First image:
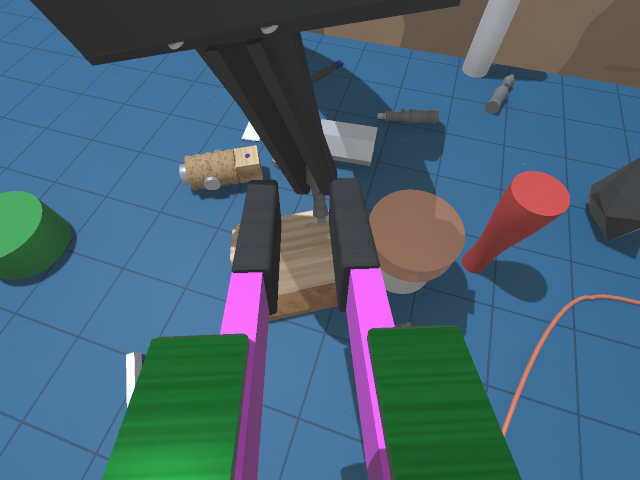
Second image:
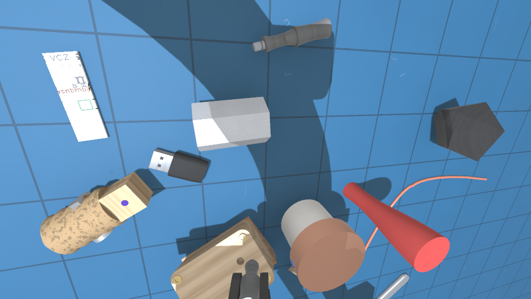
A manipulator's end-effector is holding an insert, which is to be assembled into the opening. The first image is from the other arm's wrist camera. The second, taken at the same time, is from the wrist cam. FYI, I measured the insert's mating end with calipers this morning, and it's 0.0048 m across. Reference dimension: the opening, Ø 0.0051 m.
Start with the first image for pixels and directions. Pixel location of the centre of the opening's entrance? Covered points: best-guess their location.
(309, 224)

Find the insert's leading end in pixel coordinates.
(322, 223)

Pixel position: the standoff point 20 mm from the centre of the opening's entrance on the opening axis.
(305, 194)

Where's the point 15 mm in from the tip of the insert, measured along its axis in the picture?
(319, 200)

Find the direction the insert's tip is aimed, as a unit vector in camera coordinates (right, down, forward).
[0.10, 0.82, 0.56]

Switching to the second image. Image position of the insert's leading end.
(252, 262)

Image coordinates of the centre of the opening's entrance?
(240, 261)

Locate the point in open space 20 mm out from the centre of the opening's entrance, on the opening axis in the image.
(236, 275)

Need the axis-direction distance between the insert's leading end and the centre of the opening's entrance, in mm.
2.1

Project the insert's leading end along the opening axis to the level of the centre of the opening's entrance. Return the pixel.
(252, 261)

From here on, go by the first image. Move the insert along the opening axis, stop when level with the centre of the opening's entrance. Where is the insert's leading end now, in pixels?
(322, 226)

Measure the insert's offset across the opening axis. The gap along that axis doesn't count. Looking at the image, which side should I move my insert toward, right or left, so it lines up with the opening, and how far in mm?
Left, 7.2 mm

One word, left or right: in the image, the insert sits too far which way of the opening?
right

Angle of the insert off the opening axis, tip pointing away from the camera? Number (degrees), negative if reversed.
1

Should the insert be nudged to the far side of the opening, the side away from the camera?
Yes

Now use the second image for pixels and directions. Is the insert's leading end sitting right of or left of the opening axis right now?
Right
